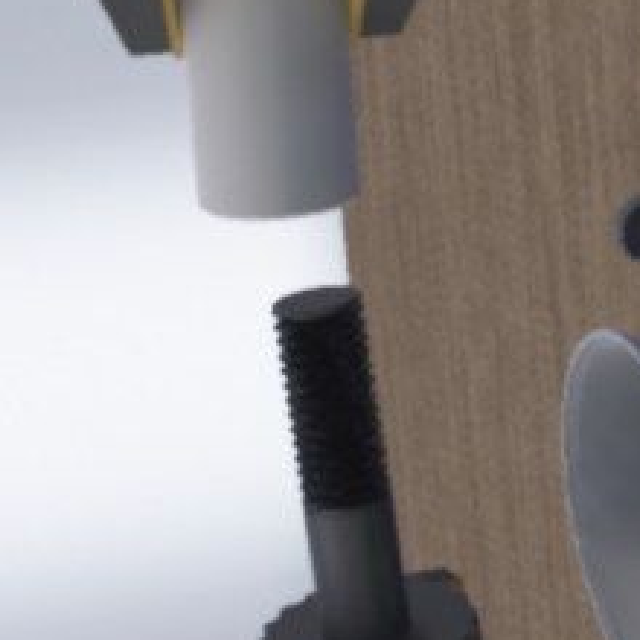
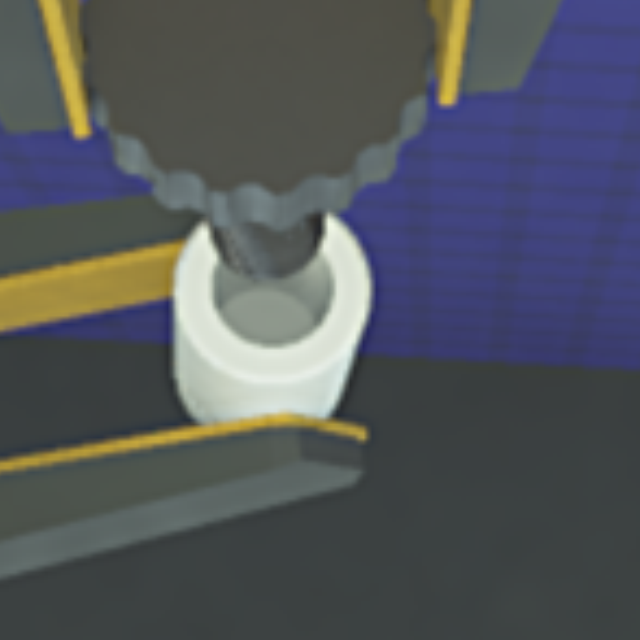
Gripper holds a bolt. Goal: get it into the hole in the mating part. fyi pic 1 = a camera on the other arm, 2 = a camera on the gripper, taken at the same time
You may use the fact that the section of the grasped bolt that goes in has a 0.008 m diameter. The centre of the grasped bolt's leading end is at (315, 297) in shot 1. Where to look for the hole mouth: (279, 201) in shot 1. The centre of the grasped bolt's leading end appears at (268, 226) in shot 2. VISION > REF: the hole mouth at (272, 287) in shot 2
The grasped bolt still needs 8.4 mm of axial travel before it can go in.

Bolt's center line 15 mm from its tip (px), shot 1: (342, 468)
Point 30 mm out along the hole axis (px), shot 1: (306, 540)
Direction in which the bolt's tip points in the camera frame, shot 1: [-0.15, -0.98, -0.17]
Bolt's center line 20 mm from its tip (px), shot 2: (262, 123)
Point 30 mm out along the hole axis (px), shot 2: (290, 177)
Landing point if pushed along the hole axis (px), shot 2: (264, 254)
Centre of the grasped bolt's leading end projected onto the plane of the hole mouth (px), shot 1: (307, 199)
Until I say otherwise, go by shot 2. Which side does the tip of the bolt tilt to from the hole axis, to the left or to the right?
Right
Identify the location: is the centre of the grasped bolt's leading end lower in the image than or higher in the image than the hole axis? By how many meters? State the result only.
0.002 m higher
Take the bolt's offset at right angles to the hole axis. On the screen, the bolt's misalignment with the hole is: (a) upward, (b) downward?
(a) upward
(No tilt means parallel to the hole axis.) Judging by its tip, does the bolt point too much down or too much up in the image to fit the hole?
down
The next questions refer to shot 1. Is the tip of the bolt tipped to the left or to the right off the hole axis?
Left
